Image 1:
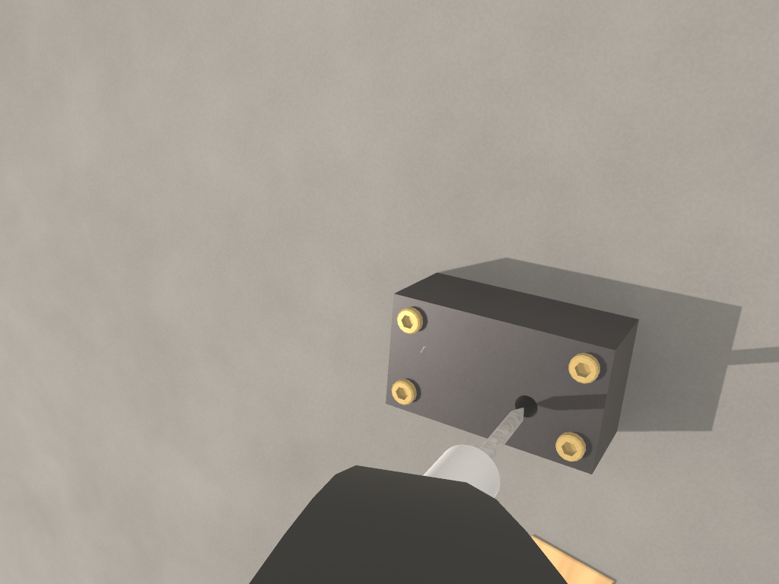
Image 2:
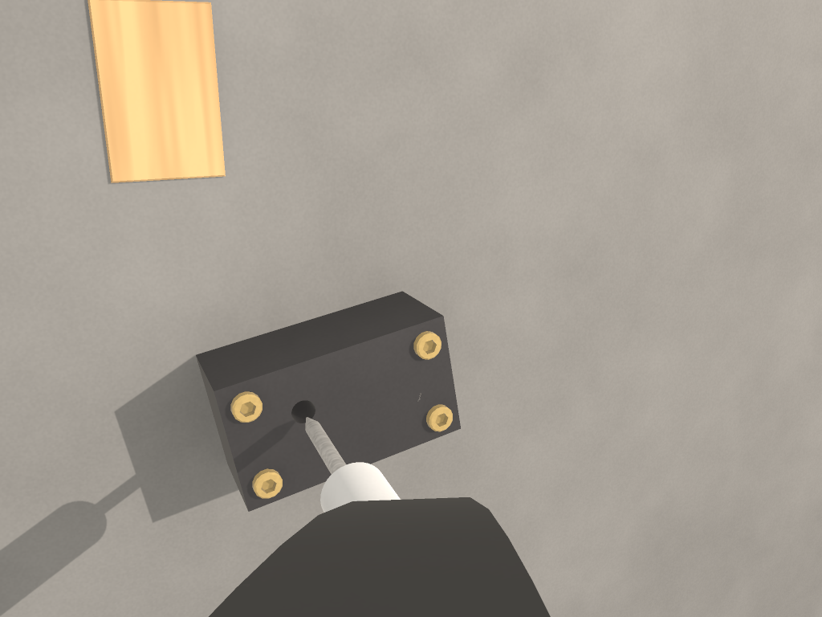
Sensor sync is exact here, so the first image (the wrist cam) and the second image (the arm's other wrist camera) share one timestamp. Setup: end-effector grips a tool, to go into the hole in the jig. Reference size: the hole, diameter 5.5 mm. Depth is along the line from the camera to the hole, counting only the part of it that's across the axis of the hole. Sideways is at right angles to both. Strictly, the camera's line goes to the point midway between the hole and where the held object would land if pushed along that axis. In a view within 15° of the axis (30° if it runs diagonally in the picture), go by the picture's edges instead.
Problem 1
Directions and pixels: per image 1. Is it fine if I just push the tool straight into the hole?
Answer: Yes. It's lined up and straight, so slide it straight in.
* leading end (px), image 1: (523, 408)
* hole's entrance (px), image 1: (526, 406)
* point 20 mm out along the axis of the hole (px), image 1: (492, 443)
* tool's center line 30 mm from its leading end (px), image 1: (473, 469)
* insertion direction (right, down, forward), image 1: [0.51, -0.24, 0.82]
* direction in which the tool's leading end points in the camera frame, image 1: [0.48, -0.24, 0.85]
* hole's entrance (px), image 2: (303, 411)
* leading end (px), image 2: (306, 418)
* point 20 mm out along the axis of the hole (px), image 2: (332, 451)
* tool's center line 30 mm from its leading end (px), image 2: (349, 486)
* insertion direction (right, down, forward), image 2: [-0.42, -0.27, 0.87]
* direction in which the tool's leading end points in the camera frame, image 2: [-0.38, -0.29, 0.88]
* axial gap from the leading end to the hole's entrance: 2.4 mm
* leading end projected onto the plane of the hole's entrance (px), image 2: (303, 413)
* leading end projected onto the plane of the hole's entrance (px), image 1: (526, 404)
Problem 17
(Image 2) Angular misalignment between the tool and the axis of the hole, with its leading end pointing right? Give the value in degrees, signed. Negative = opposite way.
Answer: 2
